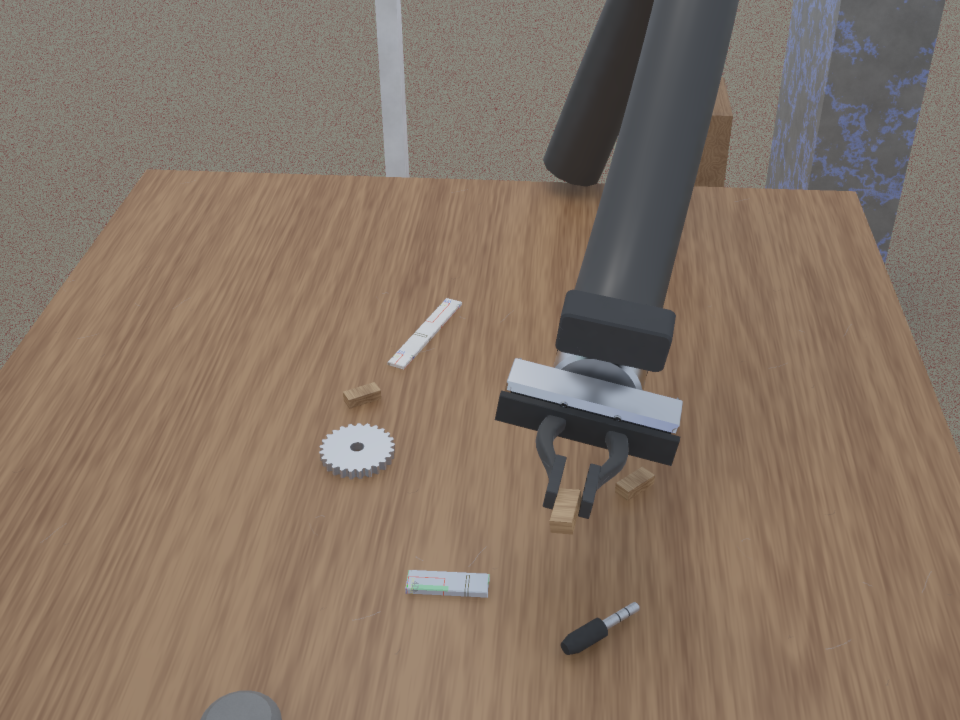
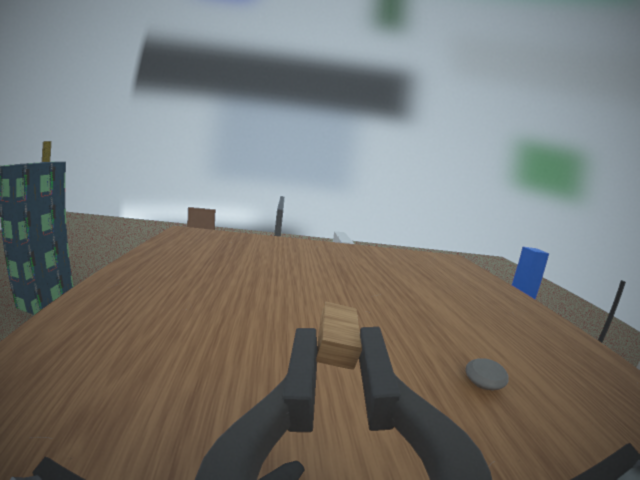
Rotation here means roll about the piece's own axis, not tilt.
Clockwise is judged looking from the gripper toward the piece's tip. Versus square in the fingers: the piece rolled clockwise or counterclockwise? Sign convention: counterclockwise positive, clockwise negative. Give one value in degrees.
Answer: -15
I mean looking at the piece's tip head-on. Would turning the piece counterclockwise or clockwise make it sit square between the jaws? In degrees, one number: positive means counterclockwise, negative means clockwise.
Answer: -15
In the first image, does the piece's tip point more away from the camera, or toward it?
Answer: toward
